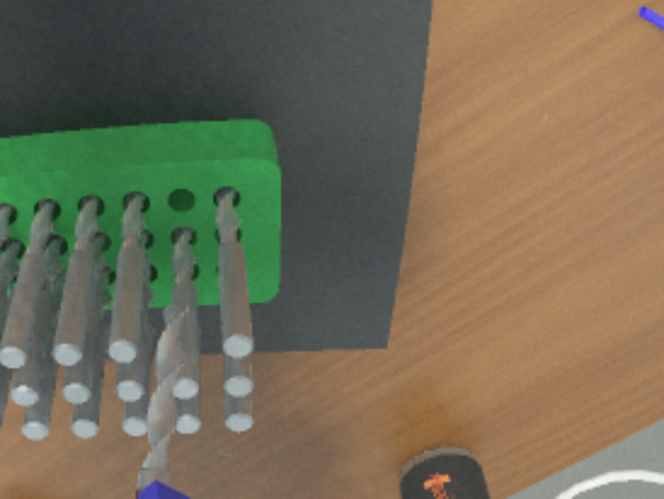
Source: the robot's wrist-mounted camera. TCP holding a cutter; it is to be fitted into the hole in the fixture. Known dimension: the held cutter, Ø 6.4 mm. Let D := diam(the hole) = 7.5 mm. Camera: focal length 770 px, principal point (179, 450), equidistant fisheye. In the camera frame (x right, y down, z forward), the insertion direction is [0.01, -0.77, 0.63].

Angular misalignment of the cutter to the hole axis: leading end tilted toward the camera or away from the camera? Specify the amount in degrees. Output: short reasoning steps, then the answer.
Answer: If it were straight, the cutter would be seen about 40° from end-on
It's seen about 46° from end-on
Its rear end leans 46 - 40 = 6° away from the camera, so its leading end points toward the camera
Final answer: 6° toward
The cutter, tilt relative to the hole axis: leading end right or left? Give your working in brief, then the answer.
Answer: Leading end at (176, 309)
30 mm back along its center line: (162, 418)
If it were straight, that would be at (175, 409)
The difference has a component of 12.7 px left
At about 5.13 px/mm, that's 12.7 / 5.13 = 2.5 mm
Its rear end leans asin(2.5 / 30) = 5° that way, so its leading end points right
Final answer: right
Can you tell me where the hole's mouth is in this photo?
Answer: (181, 200)
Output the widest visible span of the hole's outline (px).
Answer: 28
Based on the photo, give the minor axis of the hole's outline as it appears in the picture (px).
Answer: 23
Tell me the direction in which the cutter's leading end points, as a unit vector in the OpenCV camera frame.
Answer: [0.09, -0.83, 0.55]
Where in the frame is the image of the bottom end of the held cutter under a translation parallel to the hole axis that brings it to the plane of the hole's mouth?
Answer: (177, 201)
